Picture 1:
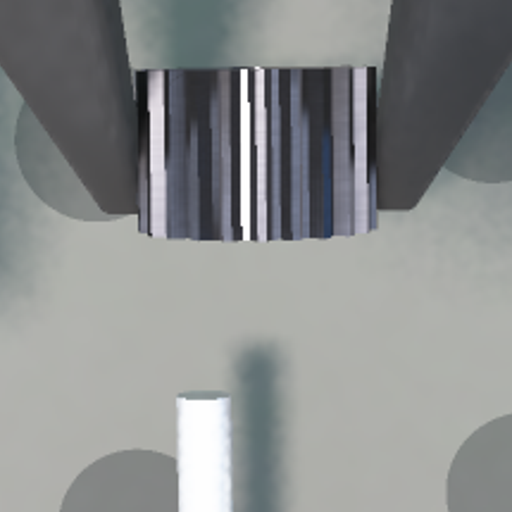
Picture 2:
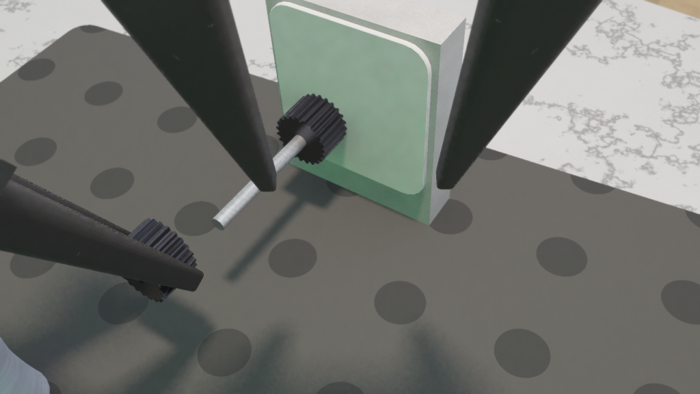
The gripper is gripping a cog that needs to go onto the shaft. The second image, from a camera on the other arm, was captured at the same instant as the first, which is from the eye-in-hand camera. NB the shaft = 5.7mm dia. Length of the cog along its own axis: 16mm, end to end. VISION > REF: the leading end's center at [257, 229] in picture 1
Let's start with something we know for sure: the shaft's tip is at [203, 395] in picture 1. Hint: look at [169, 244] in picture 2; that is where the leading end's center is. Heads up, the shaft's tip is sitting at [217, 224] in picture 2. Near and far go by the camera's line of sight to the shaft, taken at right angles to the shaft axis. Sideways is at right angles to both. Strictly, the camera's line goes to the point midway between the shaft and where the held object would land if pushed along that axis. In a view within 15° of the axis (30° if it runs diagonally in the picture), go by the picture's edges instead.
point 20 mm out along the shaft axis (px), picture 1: [200, 204]
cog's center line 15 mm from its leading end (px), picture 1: [255, 80]
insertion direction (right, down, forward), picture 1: [0.01, 0.99, 0.10]
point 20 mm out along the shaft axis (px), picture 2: [180, 262]
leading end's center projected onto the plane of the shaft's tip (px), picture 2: [203, 211]
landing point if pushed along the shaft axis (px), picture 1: [260, 401]

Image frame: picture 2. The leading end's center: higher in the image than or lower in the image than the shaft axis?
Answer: higher

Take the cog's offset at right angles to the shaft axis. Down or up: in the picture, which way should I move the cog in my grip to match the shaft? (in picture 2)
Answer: down

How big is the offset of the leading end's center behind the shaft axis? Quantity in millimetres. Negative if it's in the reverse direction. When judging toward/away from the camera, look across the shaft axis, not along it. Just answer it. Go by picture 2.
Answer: 0.4
